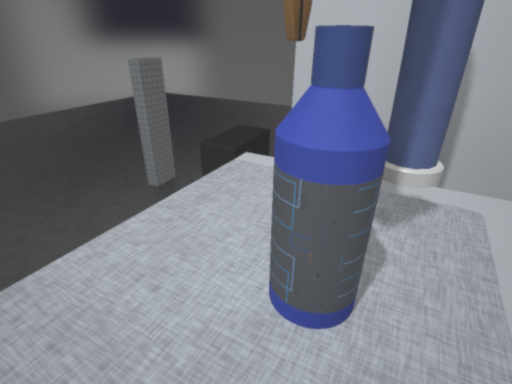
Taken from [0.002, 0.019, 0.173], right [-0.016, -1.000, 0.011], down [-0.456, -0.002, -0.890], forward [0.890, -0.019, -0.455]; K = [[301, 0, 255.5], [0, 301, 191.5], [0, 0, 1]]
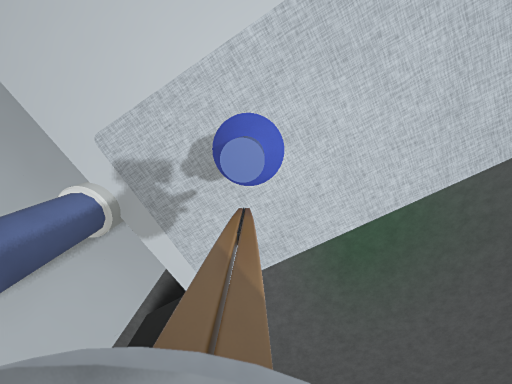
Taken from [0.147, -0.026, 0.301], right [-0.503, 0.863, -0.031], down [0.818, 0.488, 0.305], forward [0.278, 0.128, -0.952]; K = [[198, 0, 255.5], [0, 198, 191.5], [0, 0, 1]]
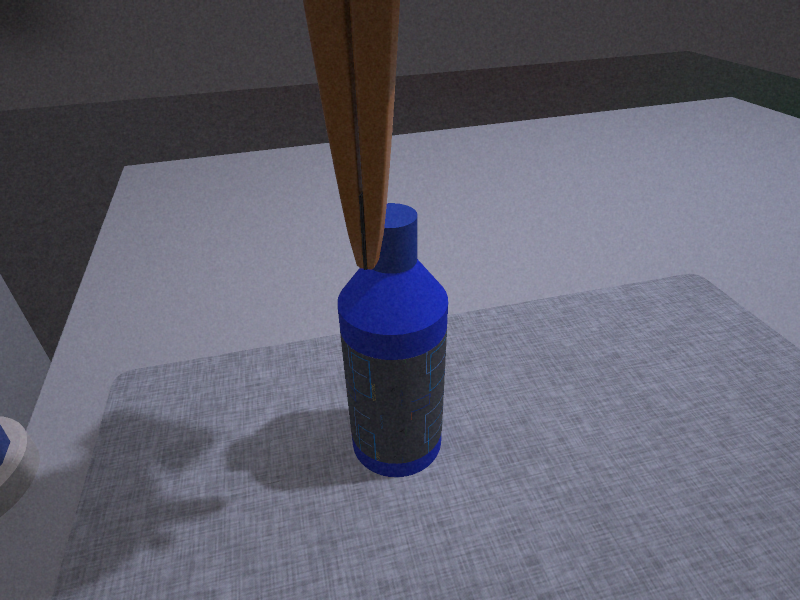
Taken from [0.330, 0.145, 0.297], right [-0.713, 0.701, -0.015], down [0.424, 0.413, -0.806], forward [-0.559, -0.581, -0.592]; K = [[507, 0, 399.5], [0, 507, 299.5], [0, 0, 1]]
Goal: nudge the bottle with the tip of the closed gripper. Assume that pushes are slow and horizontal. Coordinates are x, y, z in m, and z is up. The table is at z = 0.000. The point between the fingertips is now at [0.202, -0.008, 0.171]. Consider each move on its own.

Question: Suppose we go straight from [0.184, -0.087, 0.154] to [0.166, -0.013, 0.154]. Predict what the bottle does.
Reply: It starts to tip over.

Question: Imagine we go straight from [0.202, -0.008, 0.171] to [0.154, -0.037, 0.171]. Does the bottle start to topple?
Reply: Yes
